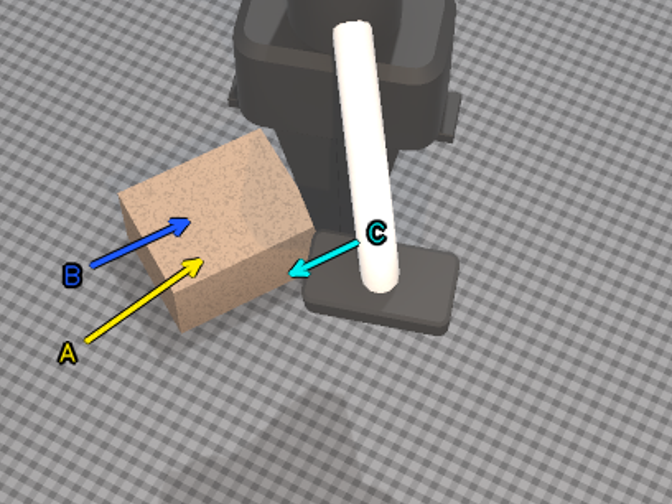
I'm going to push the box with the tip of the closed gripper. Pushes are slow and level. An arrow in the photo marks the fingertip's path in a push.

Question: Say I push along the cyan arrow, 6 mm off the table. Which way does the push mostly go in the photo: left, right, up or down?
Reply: left

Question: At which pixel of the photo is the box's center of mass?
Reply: [221, 230]

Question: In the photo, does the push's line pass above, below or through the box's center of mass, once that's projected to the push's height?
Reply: Below it

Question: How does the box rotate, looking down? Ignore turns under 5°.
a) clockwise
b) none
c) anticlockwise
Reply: a
